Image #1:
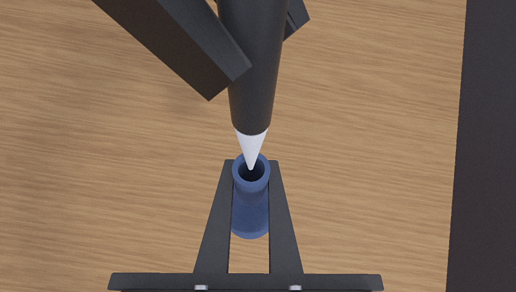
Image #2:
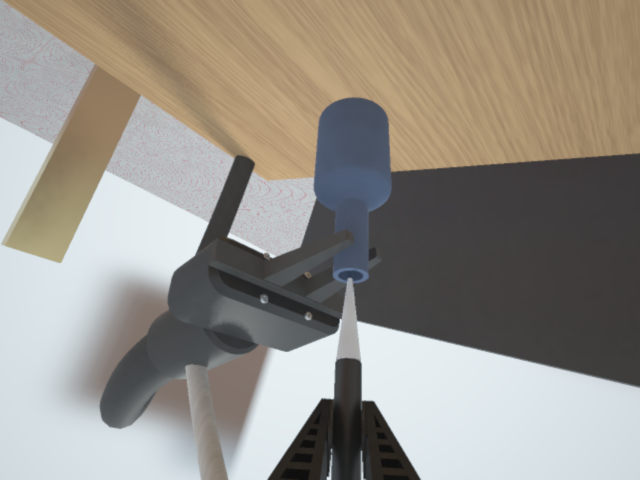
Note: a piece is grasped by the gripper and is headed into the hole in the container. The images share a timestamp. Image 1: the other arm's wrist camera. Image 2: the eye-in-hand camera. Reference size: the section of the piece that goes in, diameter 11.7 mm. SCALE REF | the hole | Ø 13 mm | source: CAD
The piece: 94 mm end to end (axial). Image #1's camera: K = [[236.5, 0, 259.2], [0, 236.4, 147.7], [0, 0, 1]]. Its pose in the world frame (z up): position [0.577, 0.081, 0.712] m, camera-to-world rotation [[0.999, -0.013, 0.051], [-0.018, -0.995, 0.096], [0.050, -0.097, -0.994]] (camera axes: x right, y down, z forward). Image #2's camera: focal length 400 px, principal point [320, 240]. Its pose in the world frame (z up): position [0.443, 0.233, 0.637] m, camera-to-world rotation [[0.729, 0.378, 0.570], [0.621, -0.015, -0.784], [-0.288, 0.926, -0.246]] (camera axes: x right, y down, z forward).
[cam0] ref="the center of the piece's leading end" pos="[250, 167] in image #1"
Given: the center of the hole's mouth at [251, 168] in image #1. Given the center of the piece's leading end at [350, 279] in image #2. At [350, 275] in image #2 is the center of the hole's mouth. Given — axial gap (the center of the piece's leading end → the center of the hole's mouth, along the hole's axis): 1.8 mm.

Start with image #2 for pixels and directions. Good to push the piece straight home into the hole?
Yes. It's lined up and straight, so slide it straight in.
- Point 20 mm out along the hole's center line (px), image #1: [251, 150]
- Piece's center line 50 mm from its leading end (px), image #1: [251, 102]
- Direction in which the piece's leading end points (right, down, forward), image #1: [-0.04, 0.44, 0.90]
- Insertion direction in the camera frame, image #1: [-0.04, 0.44, 0.90]
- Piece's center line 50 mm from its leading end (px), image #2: [348, 381]
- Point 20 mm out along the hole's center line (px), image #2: [350, 313]
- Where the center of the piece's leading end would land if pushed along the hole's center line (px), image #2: [350, 275]
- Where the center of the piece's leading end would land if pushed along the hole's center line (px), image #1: [250, 169]
